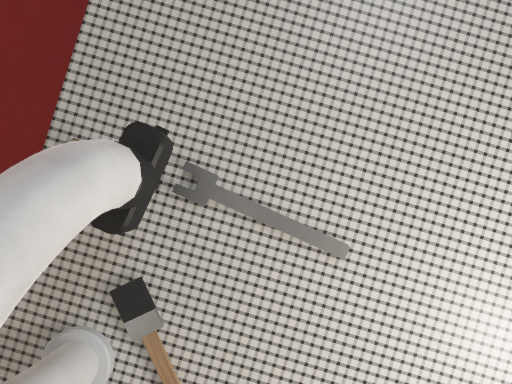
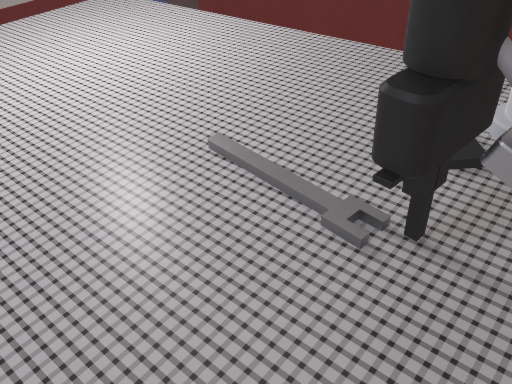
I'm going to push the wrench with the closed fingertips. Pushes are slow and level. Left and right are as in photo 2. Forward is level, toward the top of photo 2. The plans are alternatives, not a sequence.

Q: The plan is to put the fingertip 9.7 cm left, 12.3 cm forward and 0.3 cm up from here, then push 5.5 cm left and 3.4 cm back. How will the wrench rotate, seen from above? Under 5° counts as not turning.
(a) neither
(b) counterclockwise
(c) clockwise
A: b

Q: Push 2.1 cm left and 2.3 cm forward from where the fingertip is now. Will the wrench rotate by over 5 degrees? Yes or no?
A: No

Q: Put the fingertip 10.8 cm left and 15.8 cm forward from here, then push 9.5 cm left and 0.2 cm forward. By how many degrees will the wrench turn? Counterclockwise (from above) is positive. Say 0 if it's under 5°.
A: 13

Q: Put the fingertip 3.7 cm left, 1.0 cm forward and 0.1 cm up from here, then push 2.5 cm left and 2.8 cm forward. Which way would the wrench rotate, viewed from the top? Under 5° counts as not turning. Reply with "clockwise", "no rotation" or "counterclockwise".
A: no rotation

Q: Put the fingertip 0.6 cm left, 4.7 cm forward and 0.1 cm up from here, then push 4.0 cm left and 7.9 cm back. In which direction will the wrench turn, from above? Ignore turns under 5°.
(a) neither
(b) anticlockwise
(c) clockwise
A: c

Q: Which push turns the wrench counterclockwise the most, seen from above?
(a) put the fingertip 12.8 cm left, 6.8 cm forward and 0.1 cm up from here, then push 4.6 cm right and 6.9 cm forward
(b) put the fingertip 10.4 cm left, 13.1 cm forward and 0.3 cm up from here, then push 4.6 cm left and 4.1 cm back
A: (b)

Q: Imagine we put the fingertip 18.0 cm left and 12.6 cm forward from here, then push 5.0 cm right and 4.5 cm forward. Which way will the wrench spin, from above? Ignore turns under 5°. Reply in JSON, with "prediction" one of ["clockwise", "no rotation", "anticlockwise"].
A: {"prediction": "clockwise"}

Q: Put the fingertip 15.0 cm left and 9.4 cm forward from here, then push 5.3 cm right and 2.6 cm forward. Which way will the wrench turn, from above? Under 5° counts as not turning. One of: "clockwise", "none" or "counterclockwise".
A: clockwise

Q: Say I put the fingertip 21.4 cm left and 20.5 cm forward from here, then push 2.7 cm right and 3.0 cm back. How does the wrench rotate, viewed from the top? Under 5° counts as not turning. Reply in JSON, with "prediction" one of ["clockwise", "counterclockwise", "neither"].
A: {"prediction": "neither"}

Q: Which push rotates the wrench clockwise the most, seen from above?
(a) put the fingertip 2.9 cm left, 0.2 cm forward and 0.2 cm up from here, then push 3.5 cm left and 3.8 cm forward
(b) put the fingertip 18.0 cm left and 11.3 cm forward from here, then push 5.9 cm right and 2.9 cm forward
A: (b)
